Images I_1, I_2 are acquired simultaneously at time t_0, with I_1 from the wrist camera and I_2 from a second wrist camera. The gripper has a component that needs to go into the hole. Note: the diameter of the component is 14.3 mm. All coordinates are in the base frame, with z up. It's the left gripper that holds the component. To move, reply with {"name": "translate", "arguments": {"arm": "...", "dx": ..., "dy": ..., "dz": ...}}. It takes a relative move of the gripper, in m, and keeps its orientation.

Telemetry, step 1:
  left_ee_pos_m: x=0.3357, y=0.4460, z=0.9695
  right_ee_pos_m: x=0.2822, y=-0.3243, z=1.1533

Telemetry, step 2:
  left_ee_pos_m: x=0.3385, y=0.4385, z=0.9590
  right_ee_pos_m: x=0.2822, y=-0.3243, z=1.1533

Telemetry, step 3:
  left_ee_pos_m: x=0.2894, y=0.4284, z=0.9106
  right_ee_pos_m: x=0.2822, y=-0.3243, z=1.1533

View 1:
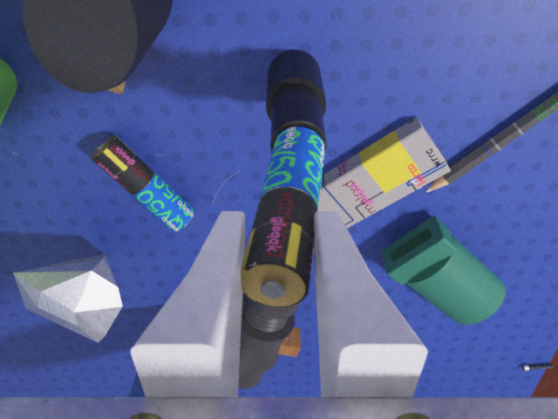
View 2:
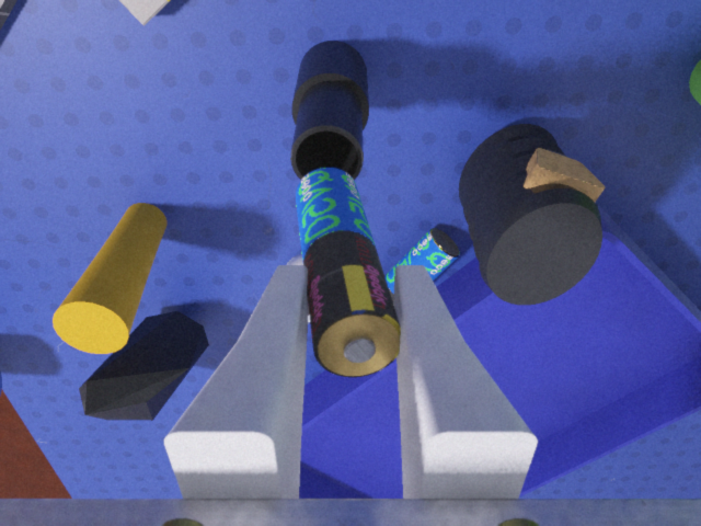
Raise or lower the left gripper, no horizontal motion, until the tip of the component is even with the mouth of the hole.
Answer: {"name": "translate", "arguments": {"arm": "left", "dx": 0.0000, "dy": 0.0000, "dz": -0.0083}}
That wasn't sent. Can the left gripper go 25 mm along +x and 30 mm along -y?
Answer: {"name": "translate", "arguments": {"arm": "left", "dx": 0.0250, "dy": -0.0300, "dz": 0.0000}}
